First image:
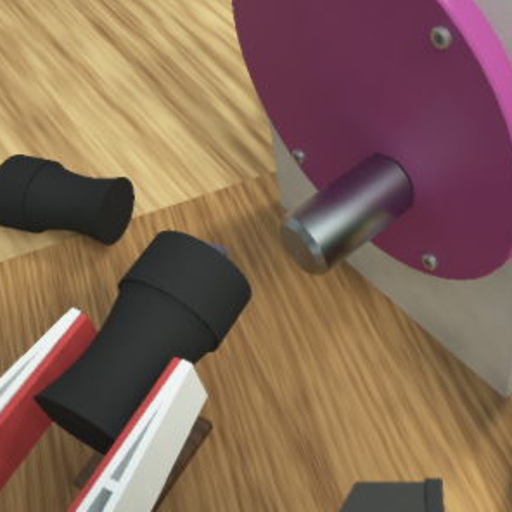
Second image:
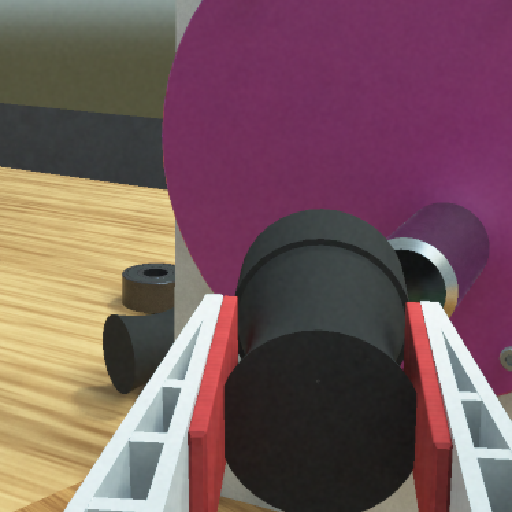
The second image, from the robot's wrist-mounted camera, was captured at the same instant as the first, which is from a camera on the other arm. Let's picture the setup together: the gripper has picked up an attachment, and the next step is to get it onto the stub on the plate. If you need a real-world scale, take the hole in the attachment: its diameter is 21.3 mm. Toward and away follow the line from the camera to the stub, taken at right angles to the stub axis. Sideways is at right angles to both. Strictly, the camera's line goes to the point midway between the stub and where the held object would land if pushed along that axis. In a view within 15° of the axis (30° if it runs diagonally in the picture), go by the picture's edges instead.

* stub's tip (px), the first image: [297, 250]
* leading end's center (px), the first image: [203, 267]
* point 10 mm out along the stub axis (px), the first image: [270, 270]
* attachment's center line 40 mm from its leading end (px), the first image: [108, 397]
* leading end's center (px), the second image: [321, 287]
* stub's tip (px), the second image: [405, 289]
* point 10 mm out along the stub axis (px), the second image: [392, 303]
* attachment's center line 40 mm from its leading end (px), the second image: [319, 394]
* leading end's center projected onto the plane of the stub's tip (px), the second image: [360, 253]
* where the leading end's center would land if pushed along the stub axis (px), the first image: [274, 217]
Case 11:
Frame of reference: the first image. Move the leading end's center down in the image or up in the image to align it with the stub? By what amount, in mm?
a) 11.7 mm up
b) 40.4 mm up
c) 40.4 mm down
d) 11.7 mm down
d
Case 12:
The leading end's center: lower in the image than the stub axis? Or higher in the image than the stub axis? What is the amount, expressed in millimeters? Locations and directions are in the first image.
higher, 11.7 mm
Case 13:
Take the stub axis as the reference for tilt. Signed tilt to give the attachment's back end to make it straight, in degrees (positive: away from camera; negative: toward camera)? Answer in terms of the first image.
+7°
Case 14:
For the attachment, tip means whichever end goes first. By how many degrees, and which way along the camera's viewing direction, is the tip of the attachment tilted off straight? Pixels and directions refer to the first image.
7° away from the camera
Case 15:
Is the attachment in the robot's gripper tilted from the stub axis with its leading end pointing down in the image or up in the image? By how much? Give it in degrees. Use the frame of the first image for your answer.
up, 19°
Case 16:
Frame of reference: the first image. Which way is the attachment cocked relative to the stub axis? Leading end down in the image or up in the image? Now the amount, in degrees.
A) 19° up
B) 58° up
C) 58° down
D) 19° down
A
